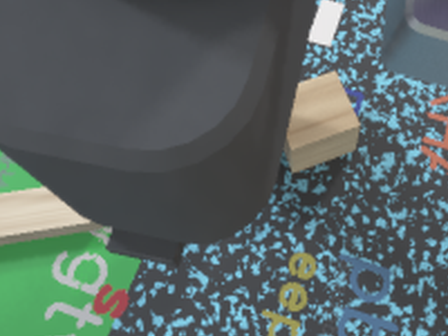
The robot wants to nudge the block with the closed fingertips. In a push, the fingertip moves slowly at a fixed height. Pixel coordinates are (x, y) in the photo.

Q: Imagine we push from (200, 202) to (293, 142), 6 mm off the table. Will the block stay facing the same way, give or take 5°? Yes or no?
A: Yes
